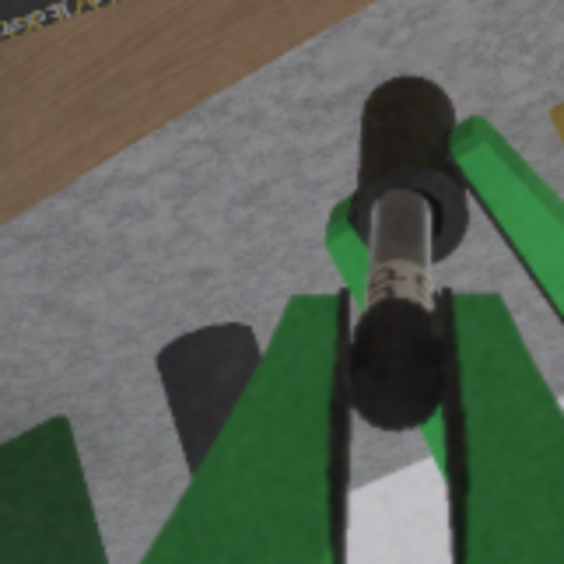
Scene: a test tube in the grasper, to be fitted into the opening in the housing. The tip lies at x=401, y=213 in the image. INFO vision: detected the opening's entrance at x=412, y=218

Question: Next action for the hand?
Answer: Shift the test tube 1.8 mm right and 3.6 mm to the far side. Then push it straight in.
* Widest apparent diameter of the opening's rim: 63 px
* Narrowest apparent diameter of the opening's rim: 56 px
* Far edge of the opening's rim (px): x=413, y=247
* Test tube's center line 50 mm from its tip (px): x=396, y=383
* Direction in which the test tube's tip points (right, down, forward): [0.01, -0.51, 0.86]
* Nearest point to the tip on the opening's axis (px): x=413, y=233
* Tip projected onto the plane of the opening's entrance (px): x=400, y=198
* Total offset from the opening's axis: 4.0 mm
